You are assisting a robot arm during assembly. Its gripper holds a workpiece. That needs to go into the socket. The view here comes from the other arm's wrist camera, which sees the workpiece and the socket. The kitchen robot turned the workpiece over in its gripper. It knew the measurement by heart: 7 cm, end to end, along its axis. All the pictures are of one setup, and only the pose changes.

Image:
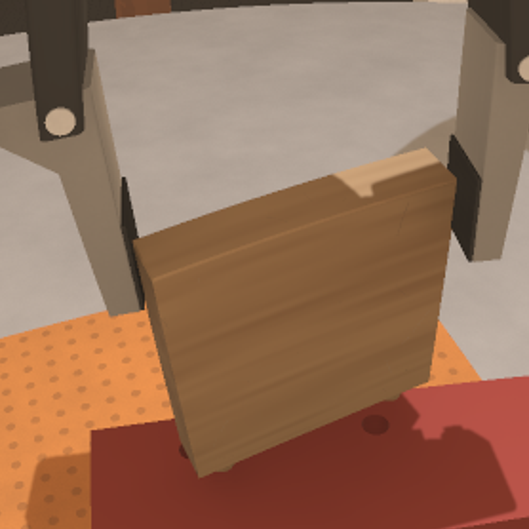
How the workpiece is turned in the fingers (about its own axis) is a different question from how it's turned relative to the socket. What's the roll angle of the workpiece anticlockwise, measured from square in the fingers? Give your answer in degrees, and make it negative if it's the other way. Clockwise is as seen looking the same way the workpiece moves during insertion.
16.1
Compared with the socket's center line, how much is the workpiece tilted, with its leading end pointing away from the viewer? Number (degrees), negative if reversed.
7.5
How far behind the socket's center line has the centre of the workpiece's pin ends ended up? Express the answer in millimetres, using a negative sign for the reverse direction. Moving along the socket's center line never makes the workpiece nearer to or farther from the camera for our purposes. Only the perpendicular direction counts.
0.9
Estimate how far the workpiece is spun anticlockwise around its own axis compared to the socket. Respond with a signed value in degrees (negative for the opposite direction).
16.3
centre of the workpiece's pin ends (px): (307, 426)

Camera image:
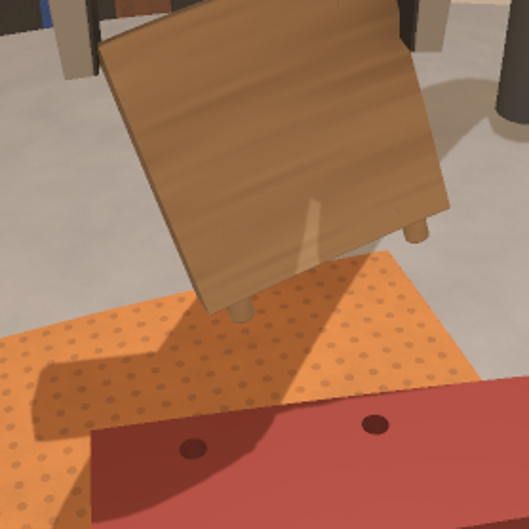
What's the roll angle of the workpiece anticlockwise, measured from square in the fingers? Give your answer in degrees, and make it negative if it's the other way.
10.9
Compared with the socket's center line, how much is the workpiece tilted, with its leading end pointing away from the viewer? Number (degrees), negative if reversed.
-11.0
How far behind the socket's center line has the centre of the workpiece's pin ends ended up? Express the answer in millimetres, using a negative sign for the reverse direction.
18.3
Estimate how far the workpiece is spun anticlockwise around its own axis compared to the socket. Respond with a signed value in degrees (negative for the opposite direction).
12.9
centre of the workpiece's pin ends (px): (333, 276)

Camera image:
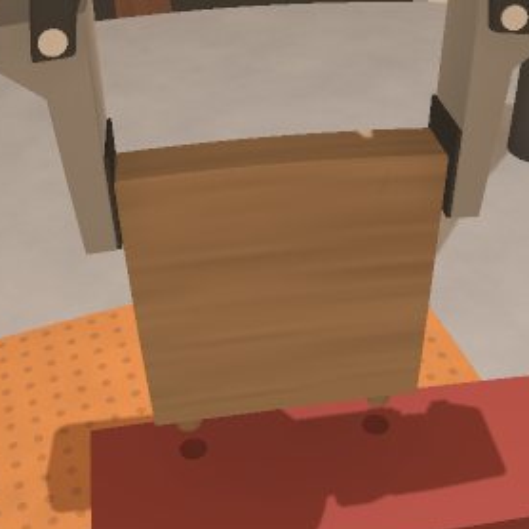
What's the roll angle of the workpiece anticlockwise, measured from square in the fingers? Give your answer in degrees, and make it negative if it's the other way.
0.0
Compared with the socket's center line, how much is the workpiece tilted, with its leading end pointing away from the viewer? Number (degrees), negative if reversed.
0.0
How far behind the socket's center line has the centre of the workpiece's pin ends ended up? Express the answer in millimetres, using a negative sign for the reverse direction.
0.0
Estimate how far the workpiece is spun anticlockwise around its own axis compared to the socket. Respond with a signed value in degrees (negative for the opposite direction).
0.0
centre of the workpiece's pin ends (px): (284, 411)

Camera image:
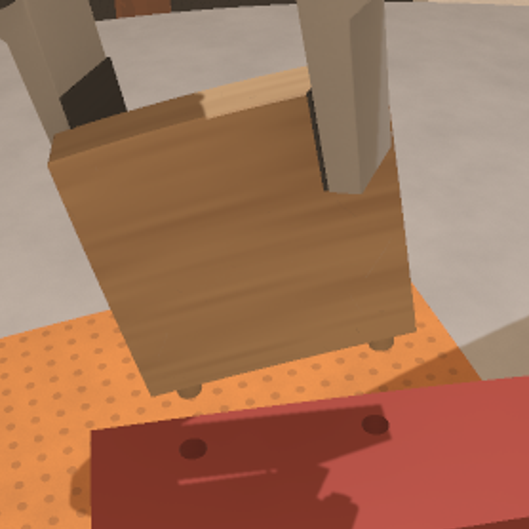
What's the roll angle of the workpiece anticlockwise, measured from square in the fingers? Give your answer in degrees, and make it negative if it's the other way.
30.4
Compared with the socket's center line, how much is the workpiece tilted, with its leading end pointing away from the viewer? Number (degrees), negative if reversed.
2.3
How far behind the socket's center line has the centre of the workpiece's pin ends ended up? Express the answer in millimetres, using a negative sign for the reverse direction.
3.3
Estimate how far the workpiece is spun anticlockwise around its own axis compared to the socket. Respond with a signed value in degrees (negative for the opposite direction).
-1.2
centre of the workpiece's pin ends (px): (285, 367)

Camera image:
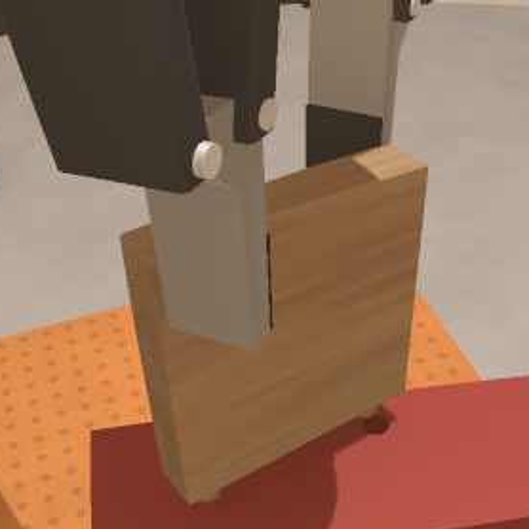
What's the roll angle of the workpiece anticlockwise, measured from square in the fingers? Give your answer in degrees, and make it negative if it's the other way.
-30.0
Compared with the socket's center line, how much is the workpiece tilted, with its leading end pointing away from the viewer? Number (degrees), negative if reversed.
-1.4
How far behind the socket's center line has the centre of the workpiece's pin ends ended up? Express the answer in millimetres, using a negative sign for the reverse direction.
-6.5
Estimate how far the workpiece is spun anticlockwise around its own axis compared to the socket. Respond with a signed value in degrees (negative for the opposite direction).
25.6
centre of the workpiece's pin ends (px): (289, 450)

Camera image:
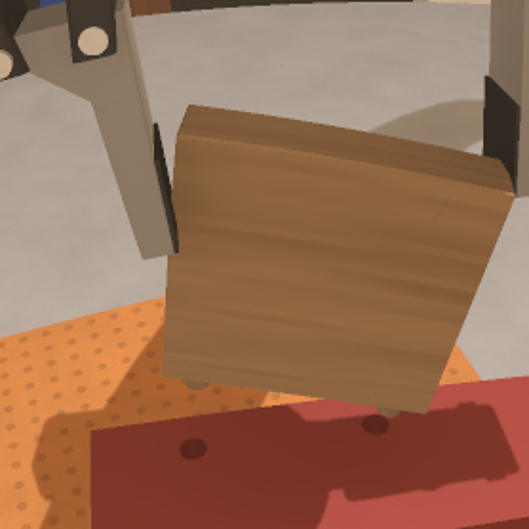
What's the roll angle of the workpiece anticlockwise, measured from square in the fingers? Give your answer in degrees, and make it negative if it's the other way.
-13.9
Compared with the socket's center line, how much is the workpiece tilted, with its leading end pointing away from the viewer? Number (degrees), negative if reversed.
3.9
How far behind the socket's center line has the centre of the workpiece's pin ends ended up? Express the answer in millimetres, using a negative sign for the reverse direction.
1.4
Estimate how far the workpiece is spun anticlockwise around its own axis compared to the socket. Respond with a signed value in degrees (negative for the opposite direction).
-12.9
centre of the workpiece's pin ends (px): (292, 395)
